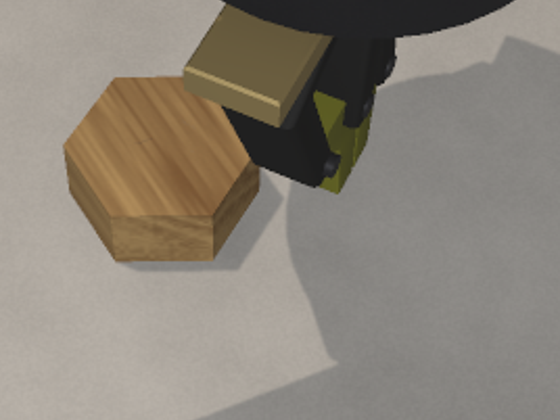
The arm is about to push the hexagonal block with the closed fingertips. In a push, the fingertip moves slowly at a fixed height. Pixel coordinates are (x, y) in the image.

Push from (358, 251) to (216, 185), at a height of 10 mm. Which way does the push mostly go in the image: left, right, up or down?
left

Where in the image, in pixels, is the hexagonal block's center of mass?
(163, 168)

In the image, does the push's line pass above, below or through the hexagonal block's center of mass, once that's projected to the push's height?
Through it

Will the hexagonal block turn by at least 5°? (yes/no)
no
